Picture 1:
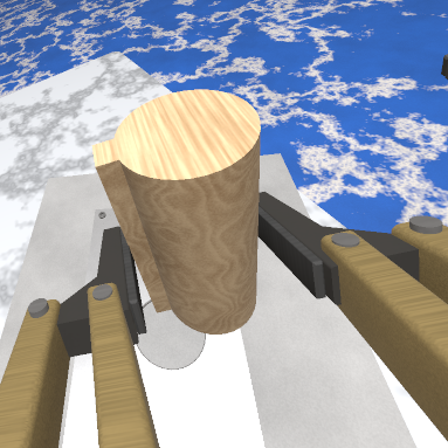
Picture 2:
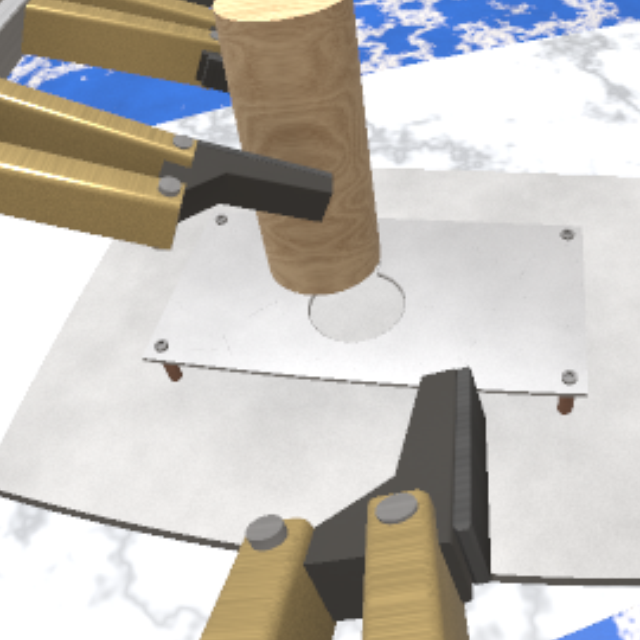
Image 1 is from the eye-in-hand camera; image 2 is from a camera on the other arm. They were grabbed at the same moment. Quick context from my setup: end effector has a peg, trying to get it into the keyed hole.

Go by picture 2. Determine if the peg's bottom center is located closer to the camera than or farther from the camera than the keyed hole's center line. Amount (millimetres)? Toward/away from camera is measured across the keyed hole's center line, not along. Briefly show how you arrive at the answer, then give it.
Picture 2: bottom at (324, 256), keyed hole at (356, 304)
Picture 1: bottom at (208, 289), keyed hole at (168, 329)
Let g be the gap along the axis, d the offset away from picture 2's camera, and s the offset to the right in picture 2
s ≈ -6.7 mm
In picture 2 it looks 14.6 mm out along the axis: 0.69 g + 0.73 d + 0.01 s = 14.6
In picture 1 it looks 18.2 mm across the axis (right is positive): -0.99 d - 0.12 s = 18.2
Solving: g = 39.8 mm, d = -17.6 mm
Answer: 17.6 mm closer

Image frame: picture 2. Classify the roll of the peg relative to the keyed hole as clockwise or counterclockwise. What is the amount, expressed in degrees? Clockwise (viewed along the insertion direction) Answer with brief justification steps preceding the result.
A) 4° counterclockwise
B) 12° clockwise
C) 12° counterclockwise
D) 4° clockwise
Across its bottom, its midline runs from (269, 261) to (380, 251)
Matched to the keyed hole, that would run from (271, 253) to (379, 259)
So it's rolled about 12° counterclockwise
Answer: C

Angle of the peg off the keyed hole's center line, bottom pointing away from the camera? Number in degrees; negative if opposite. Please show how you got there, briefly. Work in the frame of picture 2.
Bottom at (324, 256)
50 mm back along its center line: (297, 96)
If it were straight, that would be at (294, 102)
The difference has a component of 5.1 px farther from the camera
At about 2.11 px/mm, that's 5.1 / 2.11 = 2.4 mm
Its upper end leans asin(2.4 / 50) = 3° that way, so its bottom points closer to the camera
Answer: -3

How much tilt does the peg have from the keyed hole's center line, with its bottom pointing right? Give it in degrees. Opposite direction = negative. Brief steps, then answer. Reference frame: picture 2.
Bottom at (324, 256)
50 mm back along its center line: (297, 96)
If it were straight, that would be at (294, 102)
The difference has a component of 3.3 px right
At about 4.2 px/mm, that's 3.3 / 4.2 = 0.8 mm
Its upper end leans asin(0.8 / 50) = 1° that way, so its bottom points left
Answer: -1

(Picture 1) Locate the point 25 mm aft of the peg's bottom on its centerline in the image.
(202, 253)

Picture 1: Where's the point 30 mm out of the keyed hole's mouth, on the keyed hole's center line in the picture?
(160, 300)

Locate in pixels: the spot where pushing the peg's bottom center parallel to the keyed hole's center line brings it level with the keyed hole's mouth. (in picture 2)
(343, 347)

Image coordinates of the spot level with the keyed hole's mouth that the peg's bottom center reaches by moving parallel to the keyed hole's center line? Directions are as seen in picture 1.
(211, 331)
